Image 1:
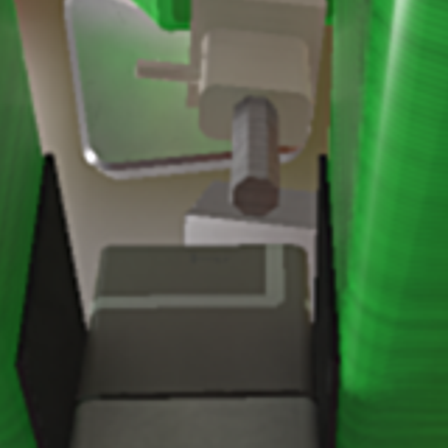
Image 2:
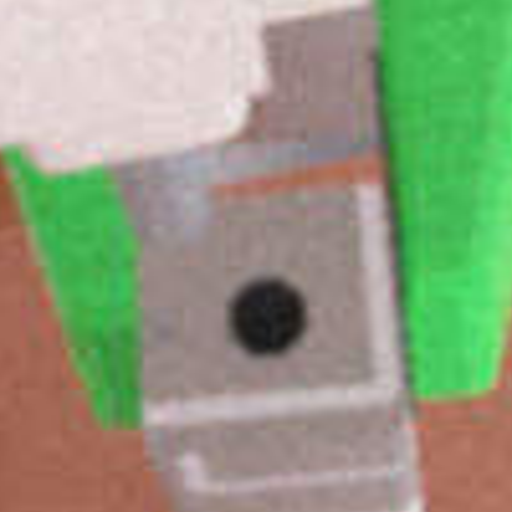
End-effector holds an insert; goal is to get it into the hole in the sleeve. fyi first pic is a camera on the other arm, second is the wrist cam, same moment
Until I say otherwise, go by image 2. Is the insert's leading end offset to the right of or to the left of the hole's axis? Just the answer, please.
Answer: Left
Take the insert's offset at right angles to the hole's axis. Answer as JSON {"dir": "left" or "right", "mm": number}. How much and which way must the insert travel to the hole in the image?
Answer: {"dir": "right", "mm": 3.8}
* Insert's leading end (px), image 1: x=255, y=196
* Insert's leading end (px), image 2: x=169, y=207
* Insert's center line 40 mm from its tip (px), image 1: x=254, y=20
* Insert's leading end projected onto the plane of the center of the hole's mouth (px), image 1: x=256, y=323
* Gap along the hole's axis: 18.8 mm
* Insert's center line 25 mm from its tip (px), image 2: x=105, y=26
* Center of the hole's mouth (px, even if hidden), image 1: x=208, y=325
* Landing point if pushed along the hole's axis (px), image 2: x=205, y=320
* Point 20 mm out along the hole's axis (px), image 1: x=213, y=191
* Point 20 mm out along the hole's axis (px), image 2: x=236, y=194
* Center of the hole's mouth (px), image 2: x=267, y=317
